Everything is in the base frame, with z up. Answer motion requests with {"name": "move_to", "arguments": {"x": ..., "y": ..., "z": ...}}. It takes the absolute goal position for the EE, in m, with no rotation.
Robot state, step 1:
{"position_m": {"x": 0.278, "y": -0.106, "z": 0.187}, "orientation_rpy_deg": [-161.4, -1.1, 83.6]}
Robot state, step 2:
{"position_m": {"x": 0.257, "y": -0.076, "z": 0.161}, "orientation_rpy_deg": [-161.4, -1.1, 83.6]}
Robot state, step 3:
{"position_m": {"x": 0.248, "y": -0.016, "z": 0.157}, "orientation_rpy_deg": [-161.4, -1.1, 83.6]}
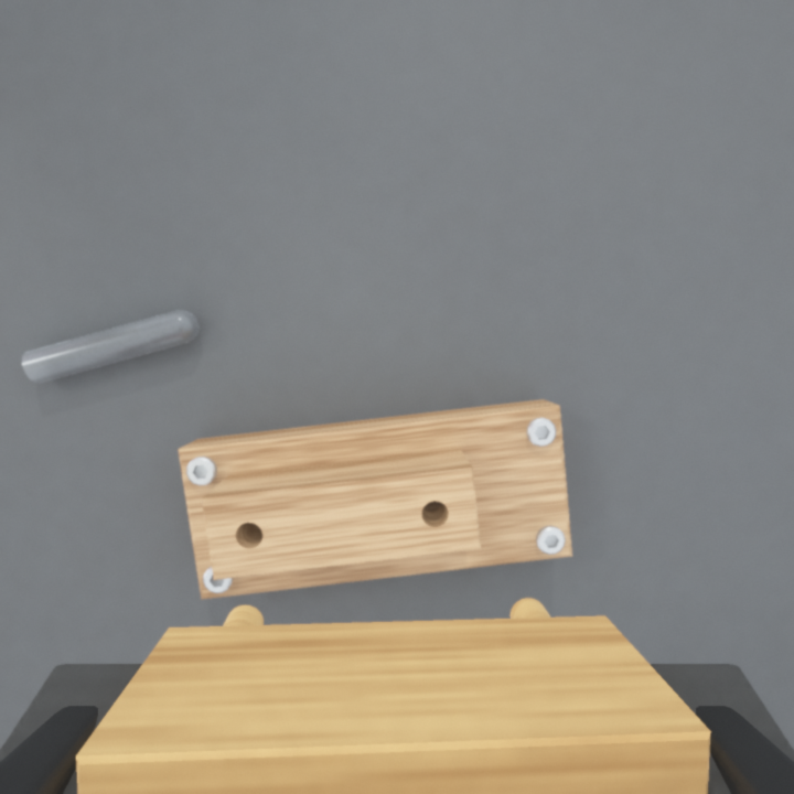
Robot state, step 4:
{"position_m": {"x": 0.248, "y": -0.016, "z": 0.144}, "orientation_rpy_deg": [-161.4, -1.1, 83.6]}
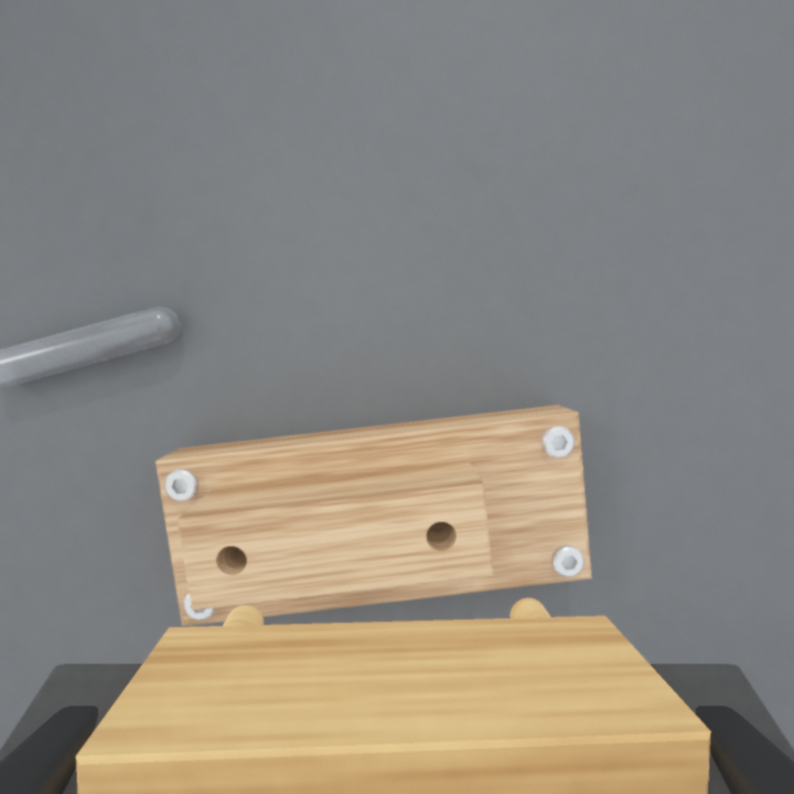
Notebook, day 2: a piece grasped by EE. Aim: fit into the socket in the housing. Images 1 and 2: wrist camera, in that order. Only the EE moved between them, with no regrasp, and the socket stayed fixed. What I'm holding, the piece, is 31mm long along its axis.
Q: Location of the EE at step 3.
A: {"x": 0.248, "y": -0.016, "z": 0.157}
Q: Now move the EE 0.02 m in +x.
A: {"name": "move_to", "arguments": {"x": 0.268, "y": -0.016, "z": 0.144}}
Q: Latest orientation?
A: [-161.4, -1.1, 83.6]
